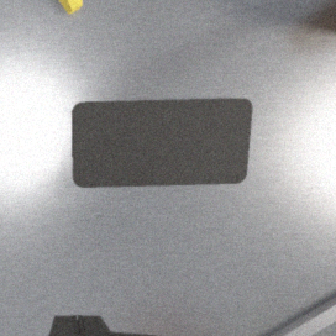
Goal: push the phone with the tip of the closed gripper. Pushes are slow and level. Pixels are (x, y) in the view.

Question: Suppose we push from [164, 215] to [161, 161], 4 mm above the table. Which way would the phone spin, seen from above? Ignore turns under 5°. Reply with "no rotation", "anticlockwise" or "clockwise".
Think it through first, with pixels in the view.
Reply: In the view, it goes mostly up.
The center of mass is at [159, 143].
The push's line passes through the center of mass.
Pushing up, through the center of mass, slides it with almost no turn.
Answer: no rotation
